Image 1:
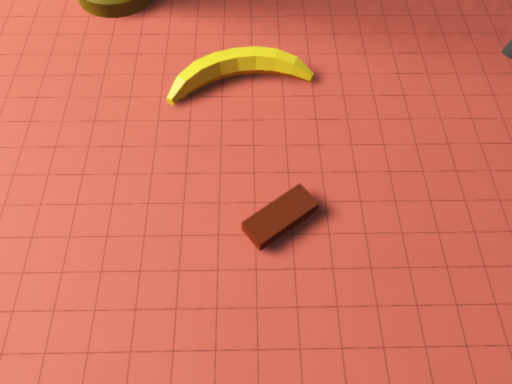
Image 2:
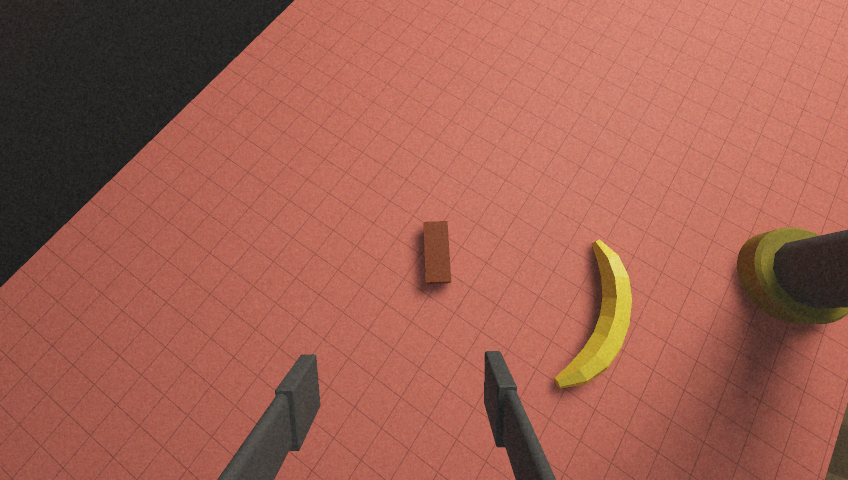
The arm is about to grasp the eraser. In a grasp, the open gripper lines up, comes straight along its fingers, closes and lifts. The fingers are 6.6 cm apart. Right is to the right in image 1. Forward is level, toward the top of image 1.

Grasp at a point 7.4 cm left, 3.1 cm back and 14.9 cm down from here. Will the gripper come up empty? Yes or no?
Yes
